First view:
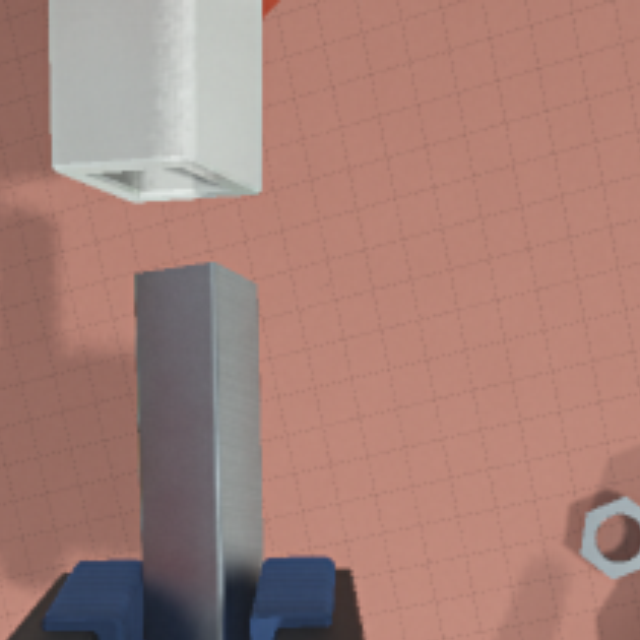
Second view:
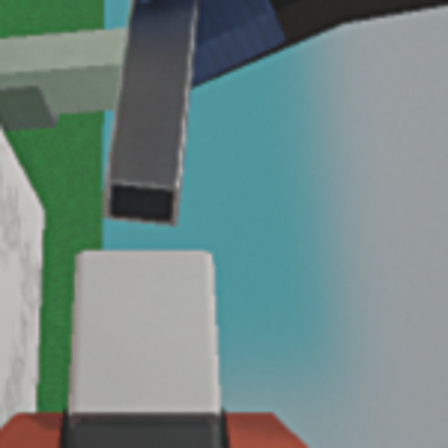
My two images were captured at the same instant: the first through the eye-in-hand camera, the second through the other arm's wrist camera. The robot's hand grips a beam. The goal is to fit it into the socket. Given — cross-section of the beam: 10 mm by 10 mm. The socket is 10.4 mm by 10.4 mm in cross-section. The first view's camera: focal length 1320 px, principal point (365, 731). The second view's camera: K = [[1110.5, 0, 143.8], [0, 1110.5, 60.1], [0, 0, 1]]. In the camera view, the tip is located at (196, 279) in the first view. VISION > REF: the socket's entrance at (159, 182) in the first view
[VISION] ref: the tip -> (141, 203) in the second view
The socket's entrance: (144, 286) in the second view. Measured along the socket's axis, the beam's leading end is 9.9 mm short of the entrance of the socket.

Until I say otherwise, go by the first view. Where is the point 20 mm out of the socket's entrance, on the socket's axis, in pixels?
(161, 377)

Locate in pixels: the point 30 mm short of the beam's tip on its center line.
(203, 563)

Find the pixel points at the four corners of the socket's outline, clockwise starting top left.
(90, 174), (179, 168), (226, 190), (142, 196)

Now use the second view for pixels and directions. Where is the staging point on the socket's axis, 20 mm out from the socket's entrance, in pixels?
(144, 162)

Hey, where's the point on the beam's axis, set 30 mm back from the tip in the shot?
(161, 30)

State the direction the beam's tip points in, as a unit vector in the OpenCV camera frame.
[-0.10, 0.77, -0.63]

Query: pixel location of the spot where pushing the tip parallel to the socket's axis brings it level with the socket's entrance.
(141, 268)

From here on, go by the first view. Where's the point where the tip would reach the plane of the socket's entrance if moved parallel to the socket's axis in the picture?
(196, 181)

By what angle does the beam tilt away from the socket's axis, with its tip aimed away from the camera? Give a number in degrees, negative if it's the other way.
7.1

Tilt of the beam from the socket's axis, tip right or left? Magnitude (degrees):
Left, 1.1°

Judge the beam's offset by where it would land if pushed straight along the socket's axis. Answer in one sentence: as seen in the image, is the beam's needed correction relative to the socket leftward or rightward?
Its needed correction is leftward.

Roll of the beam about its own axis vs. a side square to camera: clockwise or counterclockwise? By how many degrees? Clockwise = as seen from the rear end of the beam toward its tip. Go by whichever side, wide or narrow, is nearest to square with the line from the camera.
Counterclockwise, 29.9°

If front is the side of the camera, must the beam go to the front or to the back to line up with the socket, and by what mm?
To the back, 1.7 mm.

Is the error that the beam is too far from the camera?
No

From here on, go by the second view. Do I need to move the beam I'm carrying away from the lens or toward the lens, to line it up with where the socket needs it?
I need to move it away from the lens.

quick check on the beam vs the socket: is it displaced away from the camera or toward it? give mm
toward the camera, 4.2 mm

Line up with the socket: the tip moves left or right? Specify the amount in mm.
Right, 0.4 mm
